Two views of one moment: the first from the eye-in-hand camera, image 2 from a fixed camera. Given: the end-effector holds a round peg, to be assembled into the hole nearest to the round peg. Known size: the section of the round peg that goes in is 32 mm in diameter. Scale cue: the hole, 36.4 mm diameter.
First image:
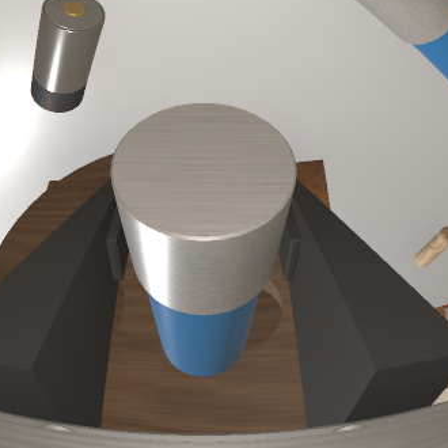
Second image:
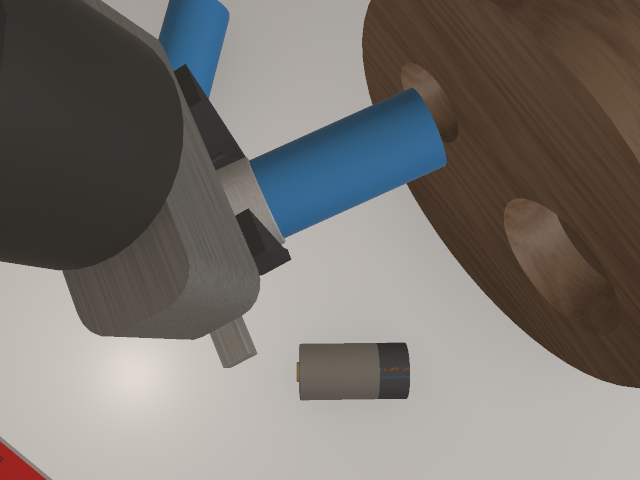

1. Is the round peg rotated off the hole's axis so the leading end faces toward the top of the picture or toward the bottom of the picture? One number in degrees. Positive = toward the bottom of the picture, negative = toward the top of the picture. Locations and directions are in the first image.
8
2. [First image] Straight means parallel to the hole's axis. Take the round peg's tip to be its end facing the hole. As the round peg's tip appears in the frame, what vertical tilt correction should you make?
Tip tilted up
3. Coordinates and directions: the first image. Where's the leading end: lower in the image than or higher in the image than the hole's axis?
lower
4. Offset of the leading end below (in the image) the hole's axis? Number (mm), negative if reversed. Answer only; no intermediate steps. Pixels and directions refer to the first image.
14
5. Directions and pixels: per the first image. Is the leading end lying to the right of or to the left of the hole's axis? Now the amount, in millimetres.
left, 12 mm
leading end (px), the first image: (203, 337)
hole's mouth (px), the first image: (238, 309)
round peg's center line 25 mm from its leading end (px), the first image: (203, 313)
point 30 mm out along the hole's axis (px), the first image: (227, 288)
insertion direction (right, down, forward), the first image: [0.20, 0.64, 0.74]
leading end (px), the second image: (427, 127)
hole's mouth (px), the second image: (428, 103)
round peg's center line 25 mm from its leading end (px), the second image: (367, 154)
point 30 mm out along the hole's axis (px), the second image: (368, 142)
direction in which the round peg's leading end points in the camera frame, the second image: [0.91, -0.41, 0.01]
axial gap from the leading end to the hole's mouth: 13 mm
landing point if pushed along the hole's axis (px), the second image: (454, 110)
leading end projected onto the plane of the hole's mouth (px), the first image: (209, 343)
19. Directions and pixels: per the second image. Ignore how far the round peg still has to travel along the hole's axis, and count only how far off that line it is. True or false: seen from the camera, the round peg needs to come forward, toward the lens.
False
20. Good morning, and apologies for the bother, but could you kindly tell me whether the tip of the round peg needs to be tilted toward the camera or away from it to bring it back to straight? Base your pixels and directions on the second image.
Away
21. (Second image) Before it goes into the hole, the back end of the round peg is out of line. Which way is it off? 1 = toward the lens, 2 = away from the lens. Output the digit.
2
